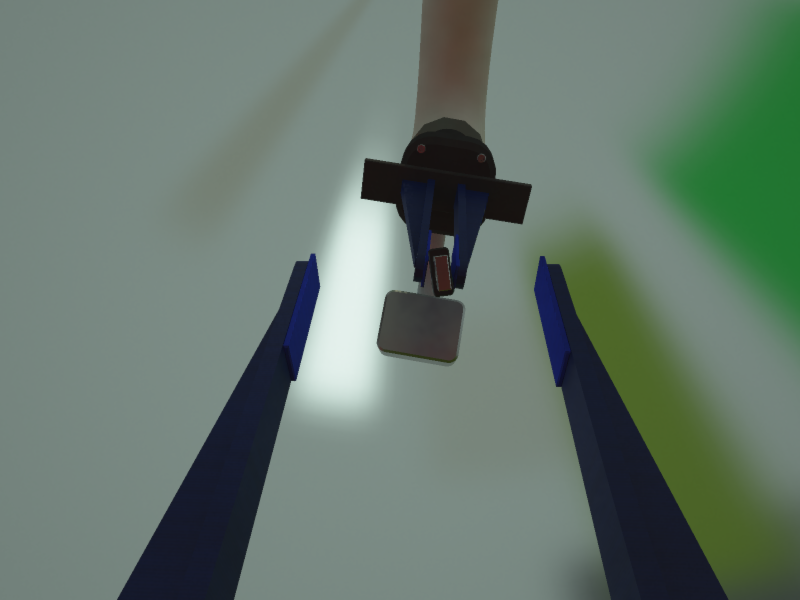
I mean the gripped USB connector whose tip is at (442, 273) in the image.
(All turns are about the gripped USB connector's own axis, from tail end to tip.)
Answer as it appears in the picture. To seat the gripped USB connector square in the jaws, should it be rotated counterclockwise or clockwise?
clockwise
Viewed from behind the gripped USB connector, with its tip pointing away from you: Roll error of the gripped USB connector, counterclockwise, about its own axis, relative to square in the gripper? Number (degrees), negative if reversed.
-17
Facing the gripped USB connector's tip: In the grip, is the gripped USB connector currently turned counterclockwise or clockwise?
counterclockwise
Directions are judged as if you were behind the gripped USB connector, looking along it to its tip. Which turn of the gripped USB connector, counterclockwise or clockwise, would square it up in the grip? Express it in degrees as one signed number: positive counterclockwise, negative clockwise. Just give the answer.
+17
